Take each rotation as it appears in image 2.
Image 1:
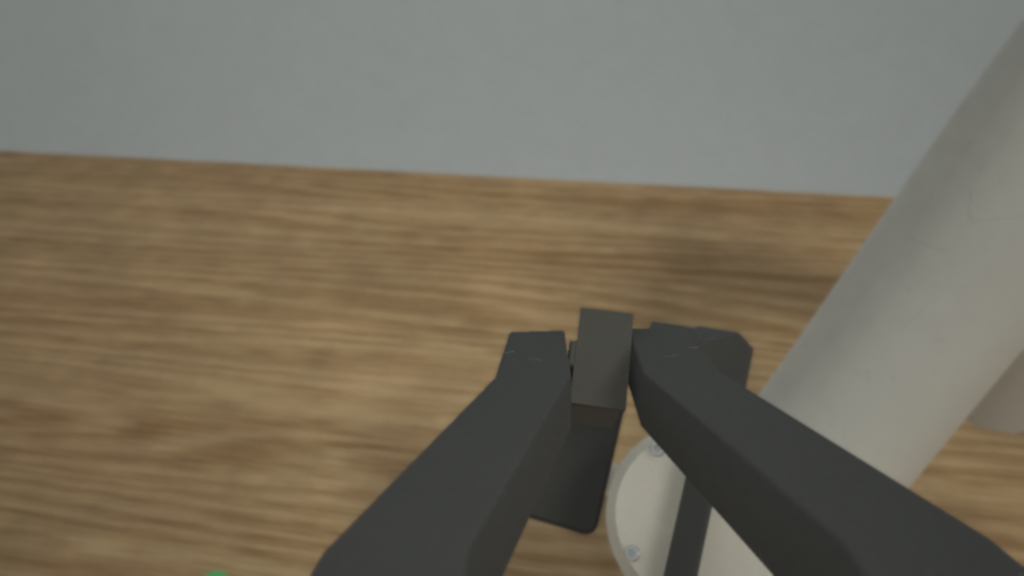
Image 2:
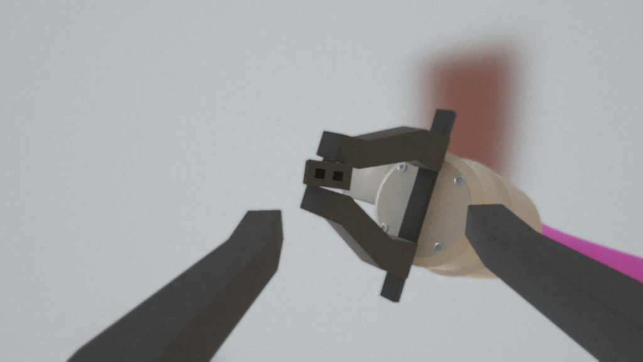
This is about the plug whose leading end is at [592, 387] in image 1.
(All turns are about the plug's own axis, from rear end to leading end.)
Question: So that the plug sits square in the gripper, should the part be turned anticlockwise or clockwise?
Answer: clockwise
